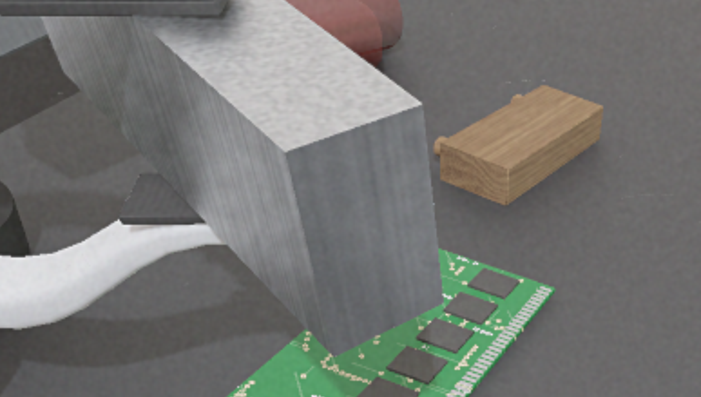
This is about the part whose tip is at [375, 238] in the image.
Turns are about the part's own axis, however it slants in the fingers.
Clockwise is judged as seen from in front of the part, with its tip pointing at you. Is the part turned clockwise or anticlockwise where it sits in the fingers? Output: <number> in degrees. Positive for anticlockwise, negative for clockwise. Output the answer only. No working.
-6.3
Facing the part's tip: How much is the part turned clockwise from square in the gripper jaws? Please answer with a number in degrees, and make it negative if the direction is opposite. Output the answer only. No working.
6.3
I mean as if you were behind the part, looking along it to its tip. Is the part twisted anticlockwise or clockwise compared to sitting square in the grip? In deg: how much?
Anticlockwise, 6.3°
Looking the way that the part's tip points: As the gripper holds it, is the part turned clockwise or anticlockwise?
Anticlockwise
